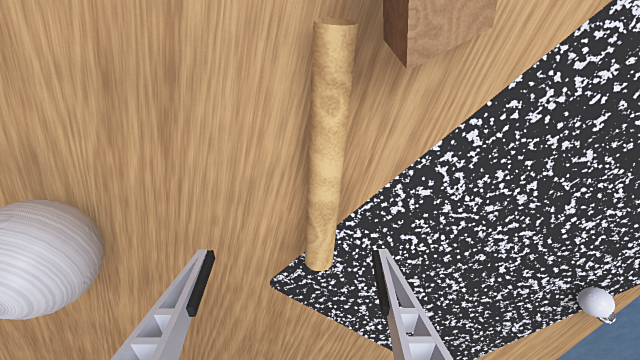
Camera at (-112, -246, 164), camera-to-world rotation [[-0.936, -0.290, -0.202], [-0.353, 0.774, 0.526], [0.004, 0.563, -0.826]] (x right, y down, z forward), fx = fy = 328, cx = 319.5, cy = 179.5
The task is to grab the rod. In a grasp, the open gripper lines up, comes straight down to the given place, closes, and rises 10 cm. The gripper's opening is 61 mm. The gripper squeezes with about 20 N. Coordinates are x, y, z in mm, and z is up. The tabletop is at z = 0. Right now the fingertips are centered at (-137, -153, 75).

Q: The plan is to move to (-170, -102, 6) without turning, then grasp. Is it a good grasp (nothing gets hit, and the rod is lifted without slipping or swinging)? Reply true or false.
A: true
